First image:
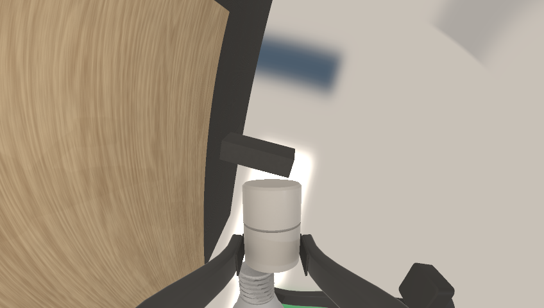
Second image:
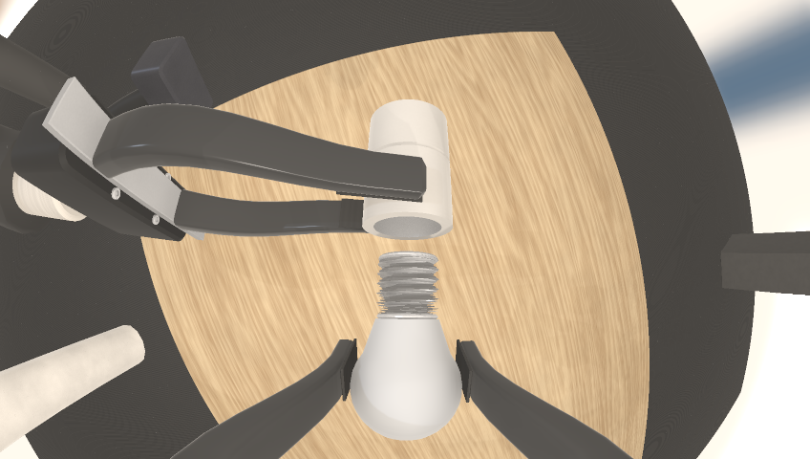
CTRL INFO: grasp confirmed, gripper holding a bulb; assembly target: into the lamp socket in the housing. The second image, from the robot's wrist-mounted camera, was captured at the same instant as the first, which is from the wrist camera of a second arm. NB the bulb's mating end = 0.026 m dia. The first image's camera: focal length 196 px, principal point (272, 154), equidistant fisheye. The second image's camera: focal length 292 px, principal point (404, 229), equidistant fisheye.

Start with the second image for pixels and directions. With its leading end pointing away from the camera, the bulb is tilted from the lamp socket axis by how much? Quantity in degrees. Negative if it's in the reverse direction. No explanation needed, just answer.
0

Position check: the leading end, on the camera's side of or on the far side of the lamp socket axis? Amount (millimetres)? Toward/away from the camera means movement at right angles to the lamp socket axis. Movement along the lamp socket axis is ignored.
Far side, 12 mm

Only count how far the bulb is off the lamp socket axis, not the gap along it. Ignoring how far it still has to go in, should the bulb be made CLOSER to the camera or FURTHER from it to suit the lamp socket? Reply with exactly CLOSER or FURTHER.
CLOSER

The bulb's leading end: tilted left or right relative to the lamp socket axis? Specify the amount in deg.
0°
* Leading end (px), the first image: (255, 267)
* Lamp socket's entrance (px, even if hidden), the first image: (272, 258)
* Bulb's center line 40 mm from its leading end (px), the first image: (257, 306)
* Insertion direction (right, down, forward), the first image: [0.00, -1.00, -0.01]
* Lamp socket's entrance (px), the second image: (407, 228)
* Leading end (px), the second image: (408, 257)
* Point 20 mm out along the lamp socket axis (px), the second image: (406, 278)
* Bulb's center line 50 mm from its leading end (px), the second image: (406, 376)
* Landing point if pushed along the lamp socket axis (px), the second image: (408, 236)
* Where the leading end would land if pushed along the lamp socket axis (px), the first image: (255, 256)
